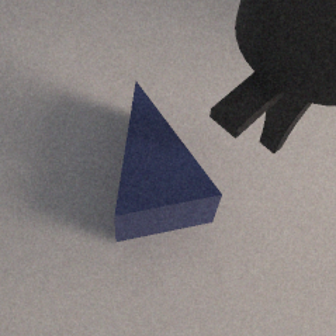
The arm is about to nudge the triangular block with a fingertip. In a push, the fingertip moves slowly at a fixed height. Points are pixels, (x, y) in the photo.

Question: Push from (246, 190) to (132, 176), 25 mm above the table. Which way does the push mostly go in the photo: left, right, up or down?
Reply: left

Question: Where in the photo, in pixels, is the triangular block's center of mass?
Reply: (155, 175)

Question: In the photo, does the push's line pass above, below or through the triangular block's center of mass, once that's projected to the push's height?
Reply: Below it

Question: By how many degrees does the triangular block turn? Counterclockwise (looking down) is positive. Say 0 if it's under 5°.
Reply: -42
